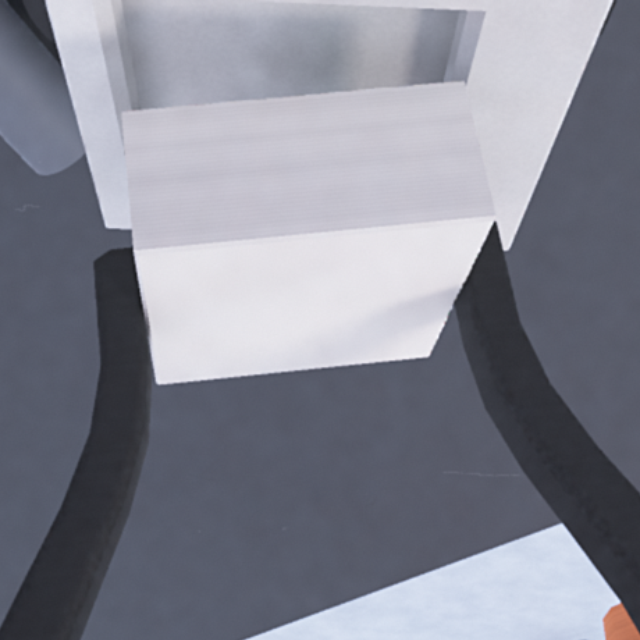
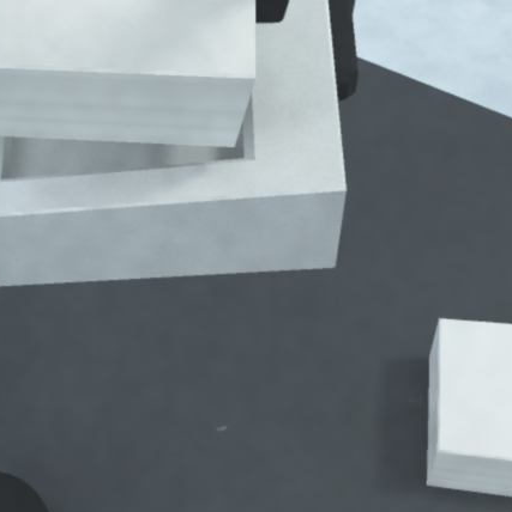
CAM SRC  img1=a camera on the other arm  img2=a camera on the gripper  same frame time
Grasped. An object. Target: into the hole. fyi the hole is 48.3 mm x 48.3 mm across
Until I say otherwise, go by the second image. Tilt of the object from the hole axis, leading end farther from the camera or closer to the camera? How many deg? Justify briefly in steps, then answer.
Leading end at (115, 41)
10 mm back along its center line: (118, 6)
If it were straight, that would be at (107, 5)
The difference has a component of 3.2 px closer to the camera
At about 4.08 px/mm, that's 3.2 / 4.08 = 0.8 mm
Its rear end leans asin(0.8 / 10) = 5° that way, so its leading end points farther from the camera
Answer: 5° farther

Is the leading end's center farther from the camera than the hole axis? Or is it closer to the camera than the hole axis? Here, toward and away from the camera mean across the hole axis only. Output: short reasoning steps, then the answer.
The second image: leading end at (115, 41), hole at (119, 64)
The first image: leading end at (284, 186), hole at (283, 125)
Let g be the gap along the axis, d the offset away from the second image's camera, and s the offset to the right in the second image
s ≈ 0.4 mm
In the second image it looks 4.4 mm out along the axis: 0.65 g + 0.76 d = 4.4
In the first image it looks 9.0 mm out along the axis: 0.8 g - 0.59 d - 0.14 s = 9.0
Solving: g = 9.6 mm, d = -2.4 mm
Answer: Closer

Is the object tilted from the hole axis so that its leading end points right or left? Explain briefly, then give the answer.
Leading end at (115, 41)
10 mm back along its center line: (118, 6)
If it were straight, that would be at (107, 5)
The difference has a component of 10.0 px right
At about 5.48 px/mm, that's 10.0 / 5.48 = 1.8 mm
Its rear end leans asin(1.8 / 10) = 10° that way, so its leading end points left
Answer: Left

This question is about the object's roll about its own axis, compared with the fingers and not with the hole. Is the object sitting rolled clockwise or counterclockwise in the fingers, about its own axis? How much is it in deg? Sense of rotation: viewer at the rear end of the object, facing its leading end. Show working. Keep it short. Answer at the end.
Across its leading end, its midline runs from (1, 37) to (232, 46)
Square in the fingers, that would run from (1, 37) to (232, 46)
So it's rolled about 0°
Answer: 0°

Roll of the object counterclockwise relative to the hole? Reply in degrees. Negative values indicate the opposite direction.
-2

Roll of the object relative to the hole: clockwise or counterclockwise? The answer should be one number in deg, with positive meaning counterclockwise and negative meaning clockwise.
-2
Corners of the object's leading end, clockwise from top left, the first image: (125, 111), (459, 81), (405, 242), (148, 267)
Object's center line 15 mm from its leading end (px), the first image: (297, 272)
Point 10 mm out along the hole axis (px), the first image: (279, 179)
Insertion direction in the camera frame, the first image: [0.08, -0.91, 0.40]
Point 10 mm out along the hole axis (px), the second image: (111, 31)
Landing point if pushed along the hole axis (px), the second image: (122, 73)
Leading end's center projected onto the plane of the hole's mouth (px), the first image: (288, 134)
